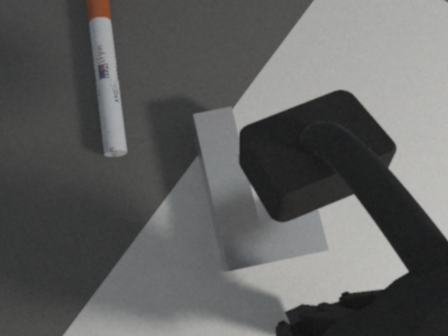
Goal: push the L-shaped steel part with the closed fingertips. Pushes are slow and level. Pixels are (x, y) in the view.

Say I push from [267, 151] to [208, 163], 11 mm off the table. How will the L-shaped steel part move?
It slides, and turns counterclockwise by about 35° (seen from above).
